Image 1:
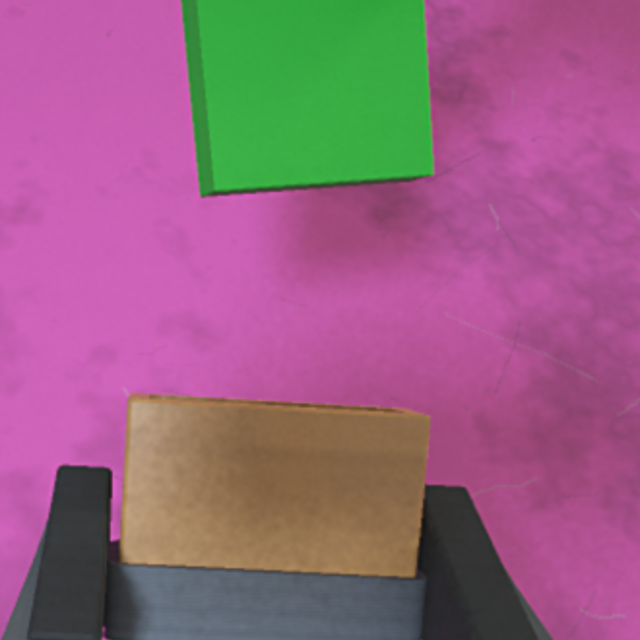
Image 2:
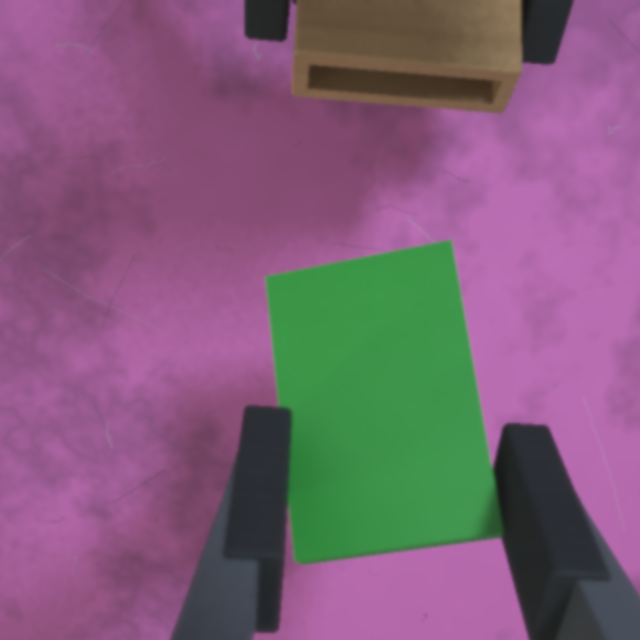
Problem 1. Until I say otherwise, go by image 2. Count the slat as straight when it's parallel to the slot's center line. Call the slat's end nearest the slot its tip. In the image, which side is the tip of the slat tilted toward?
Left
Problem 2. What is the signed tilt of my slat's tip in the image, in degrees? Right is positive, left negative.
-10°
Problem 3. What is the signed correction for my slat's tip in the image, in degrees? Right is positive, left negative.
10°
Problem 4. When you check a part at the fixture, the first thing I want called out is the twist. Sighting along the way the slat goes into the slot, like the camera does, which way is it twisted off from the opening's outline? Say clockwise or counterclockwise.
counterclockwise
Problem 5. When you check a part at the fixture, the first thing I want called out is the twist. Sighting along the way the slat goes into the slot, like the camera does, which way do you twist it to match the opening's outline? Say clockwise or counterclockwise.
clockwise
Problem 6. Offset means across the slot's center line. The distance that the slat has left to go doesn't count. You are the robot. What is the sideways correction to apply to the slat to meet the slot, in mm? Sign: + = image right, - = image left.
+6.5 mm
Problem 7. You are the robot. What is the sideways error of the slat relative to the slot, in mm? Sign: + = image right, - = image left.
-6.5 mm
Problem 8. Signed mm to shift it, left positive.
-6.5 mm
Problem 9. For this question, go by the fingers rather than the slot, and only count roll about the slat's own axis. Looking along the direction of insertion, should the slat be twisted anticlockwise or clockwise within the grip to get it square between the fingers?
clockwise
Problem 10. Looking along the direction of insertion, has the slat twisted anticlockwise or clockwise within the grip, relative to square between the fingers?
anticlockwise
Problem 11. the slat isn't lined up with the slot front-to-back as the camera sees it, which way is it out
back, away from the camera
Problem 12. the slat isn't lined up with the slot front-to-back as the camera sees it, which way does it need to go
forward, toward the camera
